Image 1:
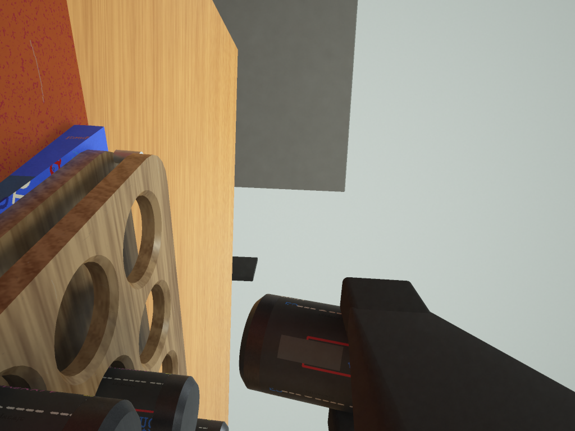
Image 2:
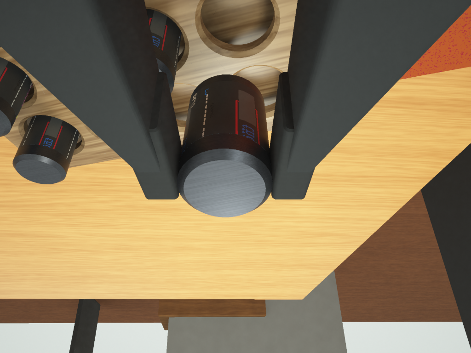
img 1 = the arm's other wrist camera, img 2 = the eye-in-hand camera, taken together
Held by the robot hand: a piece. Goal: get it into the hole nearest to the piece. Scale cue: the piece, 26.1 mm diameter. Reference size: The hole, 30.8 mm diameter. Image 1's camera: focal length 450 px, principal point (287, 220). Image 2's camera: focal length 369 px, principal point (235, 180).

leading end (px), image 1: (253, 339)
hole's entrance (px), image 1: (91, 318)
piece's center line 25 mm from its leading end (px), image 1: (341, 357)
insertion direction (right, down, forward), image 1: [-0.99, -0.09, 0.06]
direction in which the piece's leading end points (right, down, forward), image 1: [-0.96, -0.13, 0.24]
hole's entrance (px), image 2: (237, 22)
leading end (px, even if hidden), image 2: (227, 105)
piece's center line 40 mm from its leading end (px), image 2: (224, 187)
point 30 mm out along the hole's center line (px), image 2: (237, 69)
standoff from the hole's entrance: 44.5 mm
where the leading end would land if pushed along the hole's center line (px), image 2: (228, 31)
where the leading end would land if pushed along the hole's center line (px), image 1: (98, 323)

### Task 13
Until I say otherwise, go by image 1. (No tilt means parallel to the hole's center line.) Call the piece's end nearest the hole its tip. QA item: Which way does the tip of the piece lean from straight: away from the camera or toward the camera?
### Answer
The tip leans 9° away from the camera.

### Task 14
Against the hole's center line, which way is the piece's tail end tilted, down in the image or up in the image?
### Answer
down

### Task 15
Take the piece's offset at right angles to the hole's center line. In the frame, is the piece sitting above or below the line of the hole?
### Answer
Below

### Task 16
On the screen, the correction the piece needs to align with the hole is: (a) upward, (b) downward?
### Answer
(a) upward

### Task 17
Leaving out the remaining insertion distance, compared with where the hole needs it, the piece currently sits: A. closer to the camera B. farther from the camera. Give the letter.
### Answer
B

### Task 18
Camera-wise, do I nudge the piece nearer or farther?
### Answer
nearer

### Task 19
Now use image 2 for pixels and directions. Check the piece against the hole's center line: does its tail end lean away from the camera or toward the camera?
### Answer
toward

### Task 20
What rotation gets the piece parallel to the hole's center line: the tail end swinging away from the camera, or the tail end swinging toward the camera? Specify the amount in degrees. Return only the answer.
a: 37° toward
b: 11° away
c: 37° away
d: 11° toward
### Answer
b
